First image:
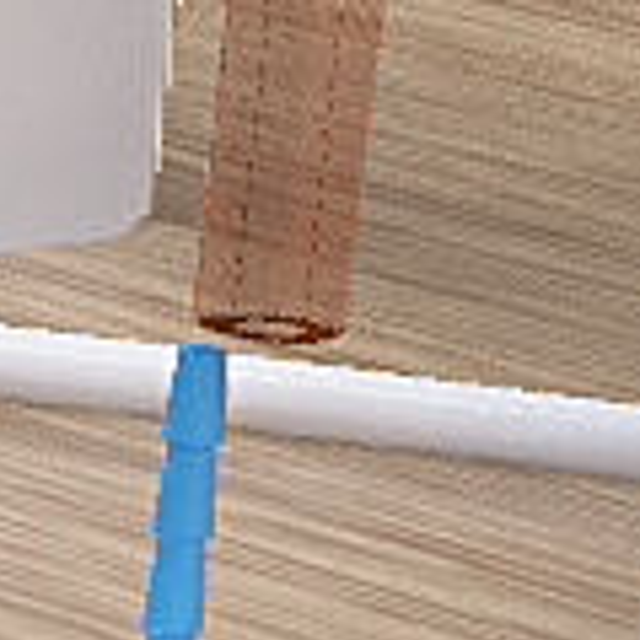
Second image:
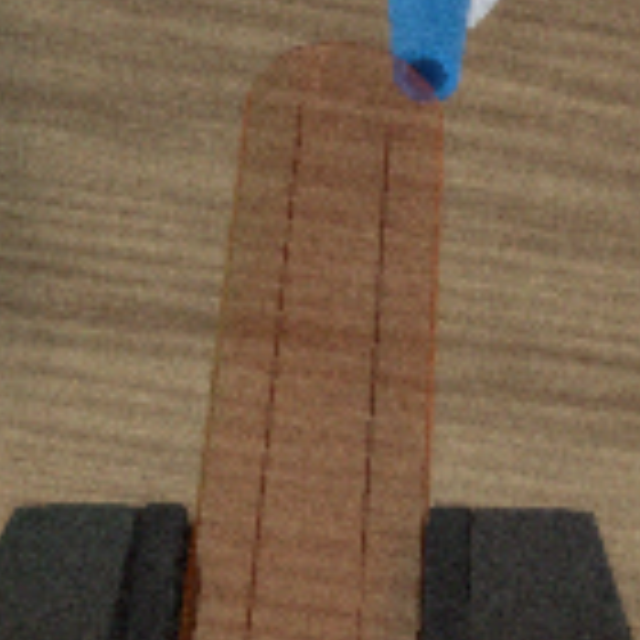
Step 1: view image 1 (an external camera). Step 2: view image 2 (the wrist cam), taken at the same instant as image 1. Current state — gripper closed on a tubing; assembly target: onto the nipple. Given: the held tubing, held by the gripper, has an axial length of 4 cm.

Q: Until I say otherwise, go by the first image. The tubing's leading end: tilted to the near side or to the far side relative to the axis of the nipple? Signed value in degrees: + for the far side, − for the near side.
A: 0
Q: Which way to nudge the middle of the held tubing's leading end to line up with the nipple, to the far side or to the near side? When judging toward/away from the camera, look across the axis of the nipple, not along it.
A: Far side
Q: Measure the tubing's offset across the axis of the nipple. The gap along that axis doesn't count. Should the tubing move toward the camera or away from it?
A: away
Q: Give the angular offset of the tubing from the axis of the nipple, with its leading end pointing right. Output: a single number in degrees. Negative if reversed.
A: 0
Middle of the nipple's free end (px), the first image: [203, 349]
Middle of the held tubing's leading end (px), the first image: [268, 328]
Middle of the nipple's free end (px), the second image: [426, 75]
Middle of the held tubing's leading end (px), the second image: [344, 121]
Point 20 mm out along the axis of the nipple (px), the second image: [412, 374]
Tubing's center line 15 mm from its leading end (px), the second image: [326, 342]
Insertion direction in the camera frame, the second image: [0.01, -0.84, 0.55]
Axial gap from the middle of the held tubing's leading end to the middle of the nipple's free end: 0.002 m
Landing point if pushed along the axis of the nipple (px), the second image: [346, 95]
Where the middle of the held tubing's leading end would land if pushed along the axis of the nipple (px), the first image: [265, 358]
